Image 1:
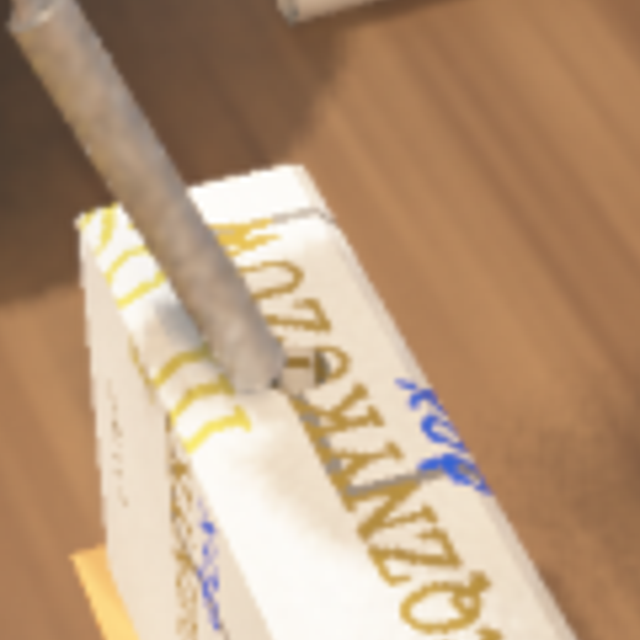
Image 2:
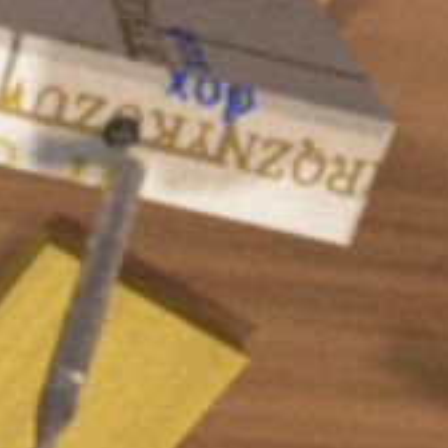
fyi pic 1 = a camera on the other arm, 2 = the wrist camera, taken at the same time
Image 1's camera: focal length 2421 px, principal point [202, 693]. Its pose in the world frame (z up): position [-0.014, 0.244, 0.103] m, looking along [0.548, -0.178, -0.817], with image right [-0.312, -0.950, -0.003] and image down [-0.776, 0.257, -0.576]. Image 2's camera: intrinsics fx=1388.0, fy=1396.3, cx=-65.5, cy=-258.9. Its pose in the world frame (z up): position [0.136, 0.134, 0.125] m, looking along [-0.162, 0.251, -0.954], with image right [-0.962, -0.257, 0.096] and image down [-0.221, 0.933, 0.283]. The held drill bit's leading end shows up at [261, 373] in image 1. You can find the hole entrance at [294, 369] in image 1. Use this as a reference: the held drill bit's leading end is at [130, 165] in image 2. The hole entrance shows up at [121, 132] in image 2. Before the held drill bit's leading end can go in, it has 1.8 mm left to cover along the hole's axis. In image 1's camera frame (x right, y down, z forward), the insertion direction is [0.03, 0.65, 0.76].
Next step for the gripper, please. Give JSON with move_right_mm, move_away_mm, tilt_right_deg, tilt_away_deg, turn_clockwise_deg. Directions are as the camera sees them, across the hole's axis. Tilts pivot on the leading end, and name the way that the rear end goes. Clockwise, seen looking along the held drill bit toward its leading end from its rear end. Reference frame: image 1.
{"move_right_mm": 2.0, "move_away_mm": 2.4, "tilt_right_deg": 26, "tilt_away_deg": -8, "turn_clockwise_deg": 0}
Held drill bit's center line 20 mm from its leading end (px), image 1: [98, 106]
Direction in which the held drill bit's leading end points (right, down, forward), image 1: [0.47, 0.66, 0.58]
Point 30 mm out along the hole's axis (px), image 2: [166, 311]
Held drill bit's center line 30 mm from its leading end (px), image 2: [55, 412]
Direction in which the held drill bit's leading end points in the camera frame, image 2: [0.34, -0.52, 0.78]
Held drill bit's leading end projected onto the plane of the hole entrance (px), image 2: [128, 156]
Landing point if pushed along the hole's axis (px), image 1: [262, 396]
